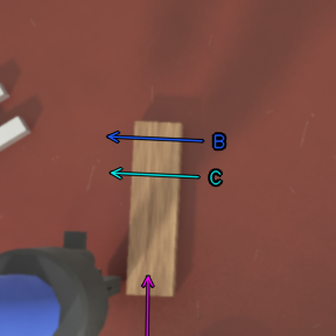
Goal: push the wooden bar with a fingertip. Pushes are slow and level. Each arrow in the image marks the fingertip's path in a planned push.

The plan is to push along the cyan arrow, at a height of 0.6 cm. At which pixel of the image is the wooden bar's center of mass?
[155, 209]

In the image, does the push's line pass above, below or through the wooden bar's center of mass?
Above it

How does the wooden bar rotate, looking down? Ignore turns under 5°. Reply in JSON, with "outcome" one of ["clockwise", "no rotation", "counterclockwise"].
{"outcome": "counterclockwise"}
